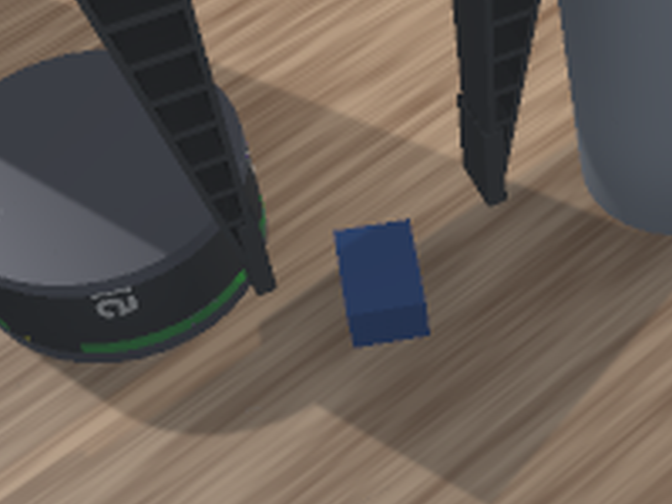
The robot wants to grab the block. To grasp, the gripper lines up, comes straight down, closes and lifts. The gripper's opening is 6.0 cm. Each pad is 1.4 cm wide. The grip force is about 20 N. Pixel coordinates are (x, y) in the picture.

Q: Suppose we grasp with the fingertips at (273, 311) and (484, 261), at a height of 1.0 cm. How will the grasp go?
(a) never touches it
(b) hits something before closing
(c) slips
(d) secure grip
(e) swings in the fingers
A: d
